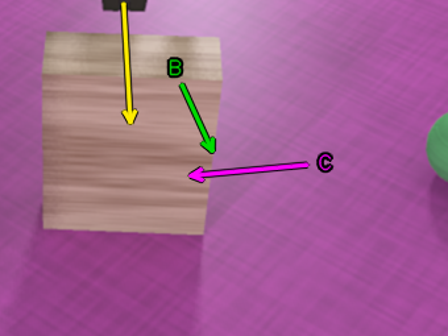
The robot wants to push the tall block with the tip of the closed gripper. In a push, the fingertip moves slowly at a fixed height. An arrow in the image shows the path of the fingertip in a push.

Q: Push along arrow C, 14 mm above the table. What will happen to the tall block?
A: It slides along with almost no turn.
